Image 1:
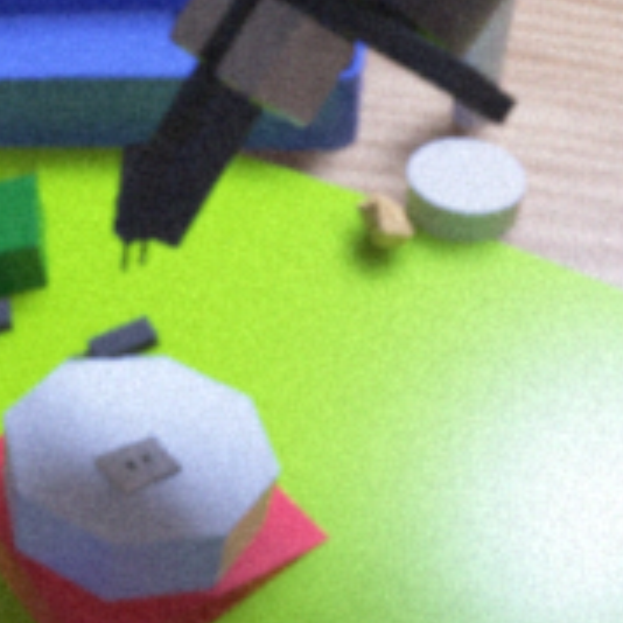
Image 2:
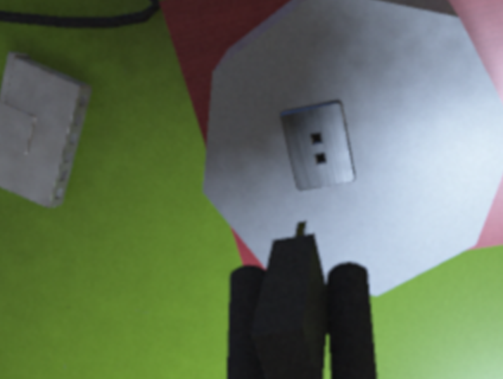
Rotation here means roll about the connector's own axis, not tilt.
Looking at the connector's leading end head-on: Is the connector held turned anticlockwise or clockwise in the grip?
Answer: clockwise

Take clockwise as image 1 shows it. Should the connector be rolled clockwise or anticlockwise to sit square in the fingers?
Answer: clockwise
